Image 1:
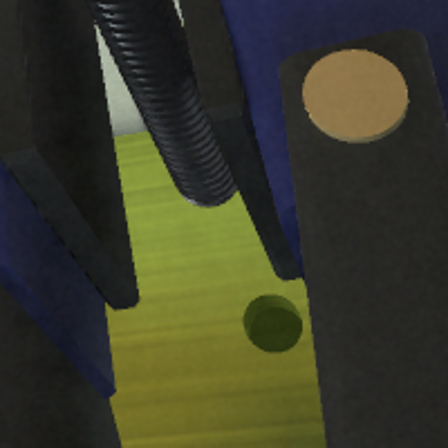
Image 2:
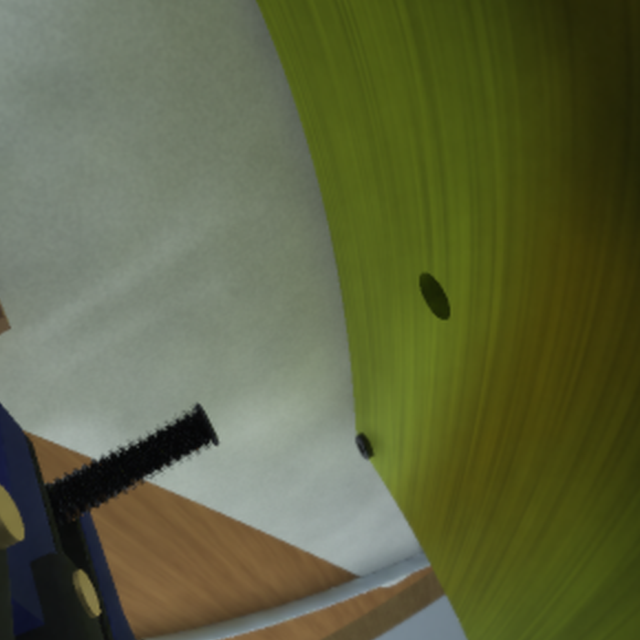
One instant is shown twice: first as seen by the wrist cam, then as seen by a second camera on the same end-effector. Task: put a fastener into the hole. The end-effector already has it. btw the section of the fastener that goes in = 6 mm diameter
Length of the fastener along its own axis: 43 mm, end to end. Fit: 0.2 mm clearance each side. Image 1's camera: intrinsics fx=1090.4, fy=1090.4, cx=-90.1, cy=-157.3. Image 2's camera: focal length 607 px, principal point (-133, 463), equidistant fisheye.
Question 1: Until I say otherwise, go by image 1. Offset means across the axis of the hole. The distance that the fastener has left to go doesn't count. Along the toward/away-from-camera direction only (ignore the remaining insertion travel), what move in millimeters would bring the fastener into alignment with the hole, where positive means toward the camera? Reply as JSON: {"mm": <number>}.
{"mm": 1.0}
